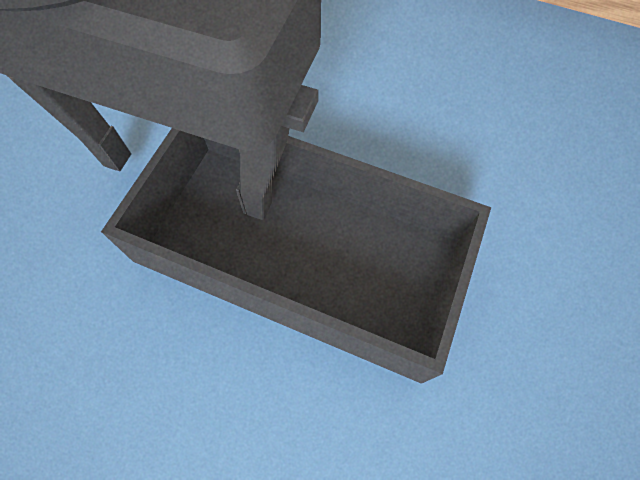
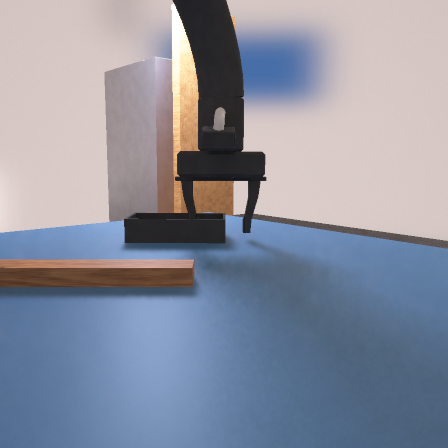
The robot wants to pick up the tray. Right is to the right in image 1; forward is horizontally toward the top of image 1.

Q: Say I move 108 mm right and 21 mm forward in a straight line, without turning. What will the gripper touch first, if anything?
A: The tray
